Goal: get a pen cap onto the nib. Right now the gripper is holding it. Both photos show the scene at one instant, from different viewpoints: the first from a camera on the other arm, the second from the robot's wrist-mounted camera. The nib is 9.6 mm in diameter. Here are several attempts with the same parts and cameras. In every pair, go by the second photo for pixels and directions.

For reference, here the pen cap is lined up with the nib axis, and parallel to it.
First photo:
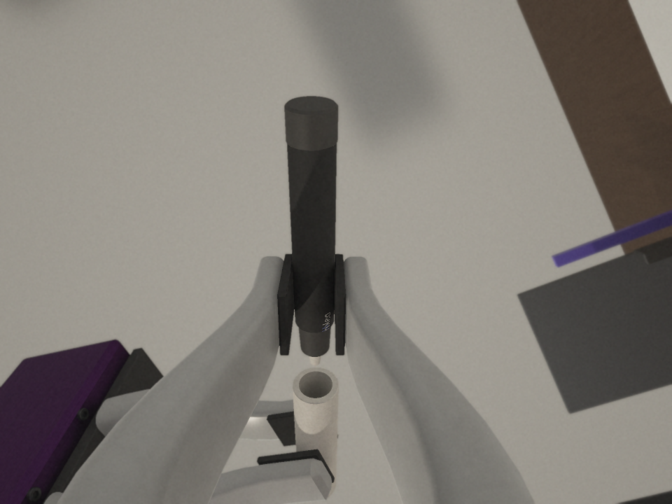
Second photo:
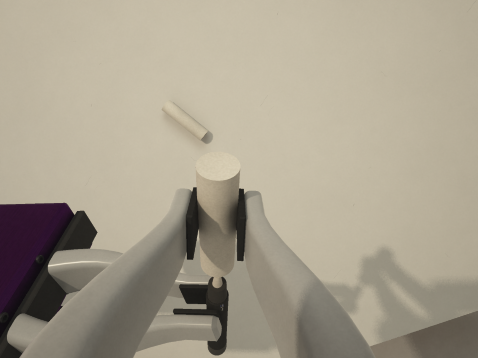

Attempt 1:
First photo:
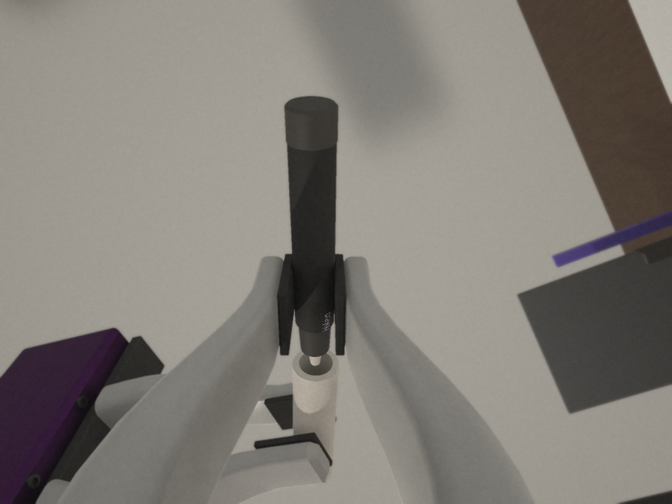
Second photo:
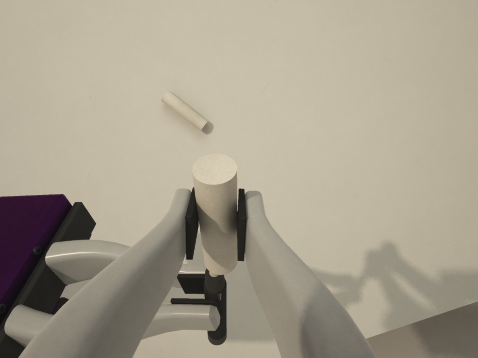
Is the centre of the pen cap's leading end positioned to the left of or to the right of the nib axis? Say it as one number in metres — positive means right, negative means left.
0.003

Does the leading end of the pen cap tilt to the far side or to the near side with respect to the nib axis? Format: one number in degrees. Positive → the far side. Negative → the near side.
1

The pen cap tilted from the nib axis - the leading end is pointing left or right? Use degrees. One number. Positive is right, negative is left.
2
